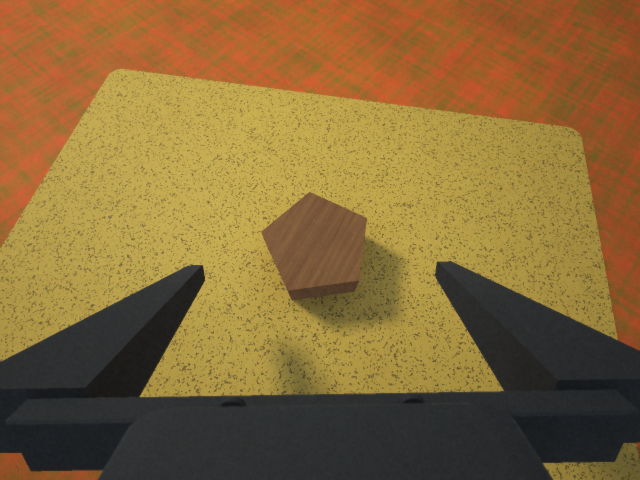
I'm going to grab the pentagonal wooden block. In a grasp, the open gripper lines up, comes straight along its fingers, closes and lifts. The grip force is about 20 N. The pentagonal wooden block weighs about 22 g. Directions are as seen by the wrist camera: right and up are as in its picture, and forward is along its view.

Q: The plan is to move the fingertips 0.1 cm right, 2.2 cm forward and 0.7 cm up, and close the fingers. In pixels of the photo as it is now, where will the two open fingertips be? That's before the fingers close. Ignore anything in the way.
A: [222, 252] and [421, 249]

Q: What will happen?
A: It's held firmly, and lifts cleanly.

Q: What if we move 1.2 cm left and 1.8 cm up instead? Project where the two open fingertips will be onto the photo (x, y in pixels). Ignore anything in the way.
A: [174, 230] and [406, 226]

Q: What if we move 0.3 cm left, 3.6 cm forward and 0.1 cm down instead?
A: [223, 267] and [405, 264]

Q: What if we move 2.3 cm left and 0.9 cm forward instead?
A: [159, 269] and [376, 266]

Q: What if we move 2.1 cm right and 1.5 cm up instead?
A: [254, 237] and [485, 233]

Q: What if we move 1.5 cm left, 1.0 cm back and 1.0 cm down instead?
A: [157, 299] and [407, 295]
